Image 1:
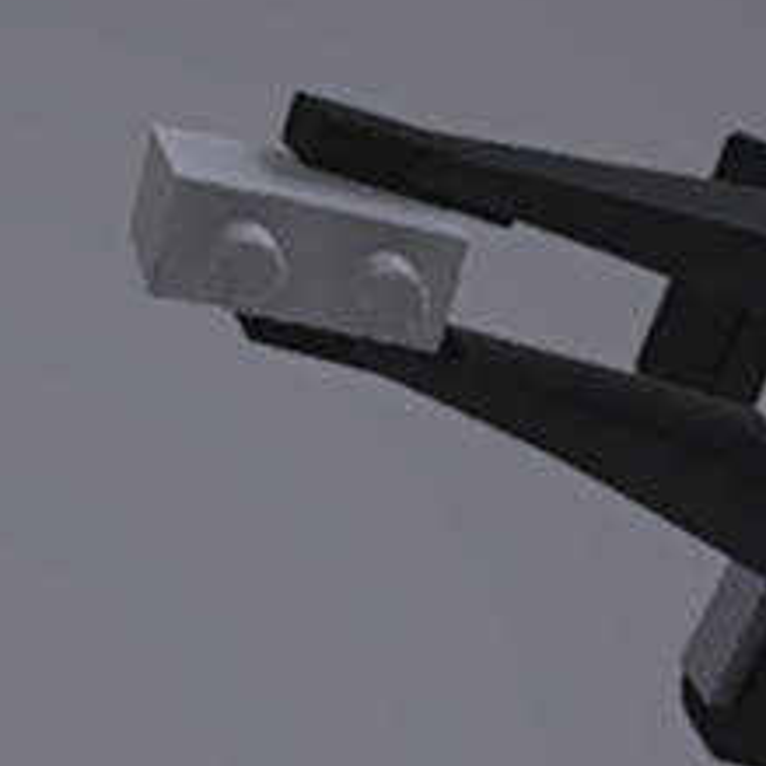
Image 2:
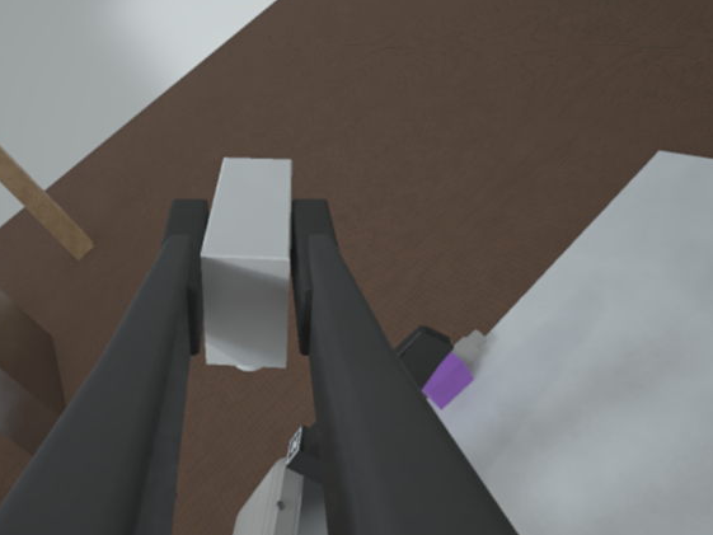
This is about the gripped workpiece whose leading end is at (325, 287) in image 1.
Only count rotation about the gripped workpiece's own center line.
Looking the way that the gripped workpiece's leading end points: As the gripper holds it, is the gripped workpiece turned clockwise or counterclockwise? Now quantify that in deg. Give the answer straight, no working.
Clockwise, 4°
